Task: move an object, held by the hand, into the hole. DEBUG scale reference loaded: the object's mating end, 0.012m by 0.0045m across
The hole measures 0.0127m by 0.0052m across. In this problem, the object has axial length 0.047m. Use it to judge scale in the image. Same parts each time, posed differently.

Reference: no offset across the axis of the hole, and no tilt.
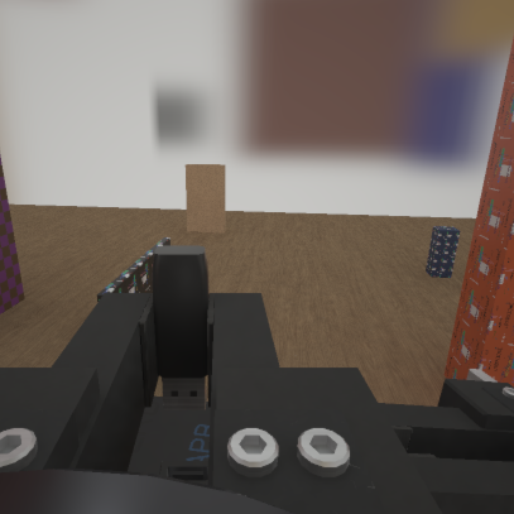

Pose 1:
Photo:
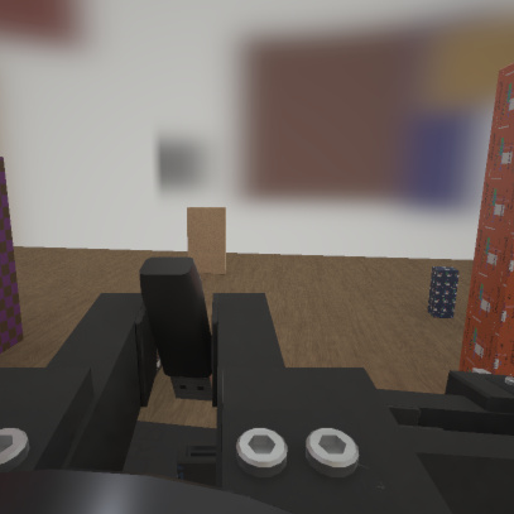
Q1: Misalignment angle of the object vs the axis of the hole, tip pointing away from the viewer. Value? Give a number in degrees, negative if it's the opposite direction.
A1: 20
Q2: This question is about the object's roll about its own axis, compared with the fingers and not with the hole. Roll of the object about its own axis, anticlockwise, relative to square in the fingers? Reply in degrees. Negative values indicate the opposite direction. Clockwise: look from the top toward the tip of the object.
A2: -10
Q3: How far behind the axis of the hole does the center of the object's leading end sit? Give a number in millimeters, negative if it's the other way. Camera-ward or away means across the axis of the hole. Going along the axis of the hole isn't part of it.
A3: -2
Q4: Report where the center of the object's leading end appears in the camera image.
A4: (196, 394)
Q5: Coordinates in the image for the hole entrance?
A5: (205, 451)

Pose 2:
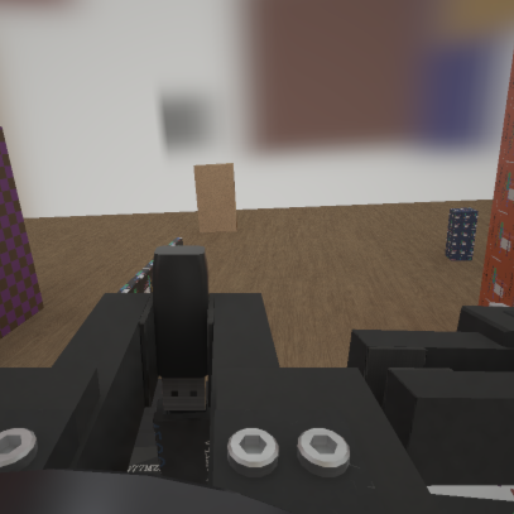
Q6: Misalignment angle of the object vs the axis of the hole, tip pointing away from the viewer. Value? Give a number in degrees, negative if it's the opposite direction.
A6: 1
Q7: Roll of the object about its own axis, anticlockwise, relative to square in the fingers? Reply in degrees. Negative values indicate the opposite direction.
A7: 0
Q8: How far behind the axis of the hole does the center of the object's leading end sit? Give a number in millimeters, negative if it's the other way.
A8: 0
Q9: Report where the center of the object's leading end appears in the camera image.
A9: (185, 405)
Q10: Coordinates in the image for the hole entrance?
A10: (185, 407)

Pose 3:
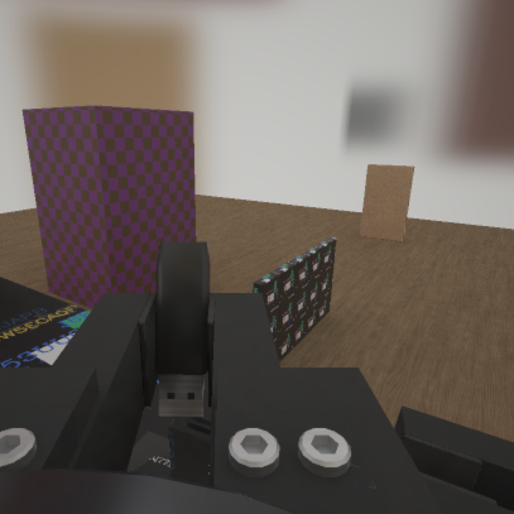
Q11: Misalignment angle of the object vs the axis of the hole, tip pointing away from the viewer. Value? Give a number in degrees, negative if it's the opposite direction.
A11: -16
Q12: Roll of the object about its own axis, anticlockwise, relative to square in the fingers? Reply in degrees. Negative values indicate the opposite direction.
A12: 0
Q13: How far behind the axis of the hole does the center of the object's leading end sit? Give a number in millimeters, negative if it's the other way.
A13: -8
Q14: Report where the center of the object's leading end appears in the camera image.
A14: (181, 413)
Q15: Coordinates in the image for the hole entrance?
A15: (201, 425)

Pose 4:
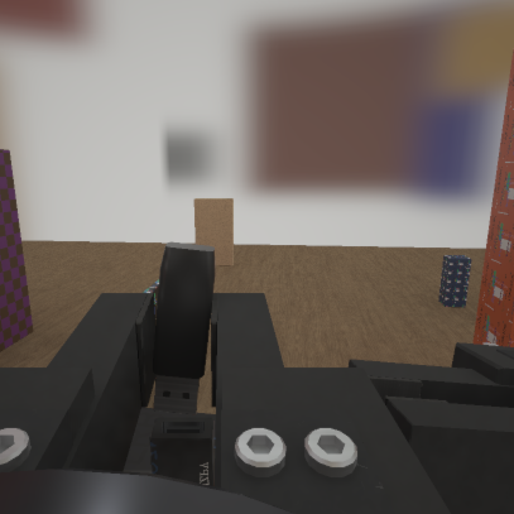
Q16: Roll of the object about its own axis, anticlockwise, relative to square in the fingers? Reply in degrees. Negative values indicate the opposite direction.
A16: 0
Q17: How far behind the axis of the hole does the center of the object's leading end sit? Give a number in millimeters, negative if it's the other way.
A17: -1
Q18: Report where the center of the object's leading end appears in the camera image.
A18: (175, 408)
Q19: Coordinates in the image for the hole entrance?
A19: (182, 427)
